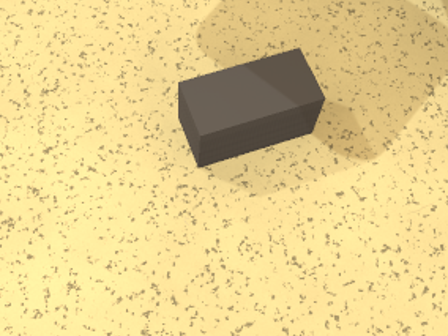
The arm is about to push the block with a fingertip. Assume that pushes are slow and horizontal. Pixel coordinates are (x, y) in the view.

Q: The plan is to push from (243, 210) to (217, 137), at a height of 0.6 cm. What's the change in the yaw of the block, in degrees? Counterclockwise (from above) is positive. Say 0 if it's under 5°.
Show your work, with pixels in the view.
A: In the view, it goes mostly up.
The center of mass is at (248, 108). Projected to the push's height, it's at (246, 116).
The push's line passes left of the center of mass.
Pushing up, left of the center of mass, turns it clockwise.
Answer: -36
